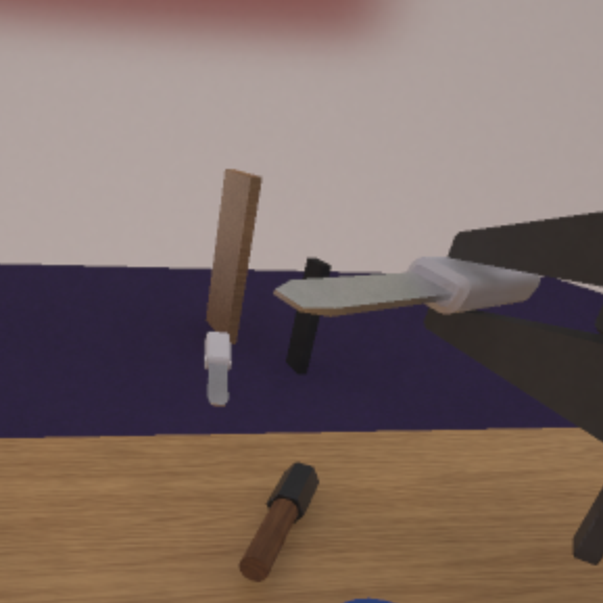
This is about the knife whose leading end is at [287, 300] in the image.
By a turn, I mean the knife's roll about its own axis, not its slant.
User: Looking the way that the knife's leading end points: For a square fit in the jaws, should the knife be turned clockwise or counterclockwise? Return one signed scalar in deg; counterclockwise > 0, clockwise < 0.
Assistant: -14
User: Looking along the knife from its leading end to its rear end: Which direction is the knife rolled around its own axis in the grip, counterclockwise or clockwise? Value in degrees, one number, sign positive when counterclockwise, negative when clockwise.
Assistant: -14
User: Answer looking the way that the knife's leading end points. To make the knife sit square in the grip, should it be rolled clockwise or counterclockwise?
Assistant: clockwise
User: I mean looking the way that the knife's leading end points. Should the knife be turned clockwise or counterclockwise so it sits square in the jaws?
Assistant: clockwise
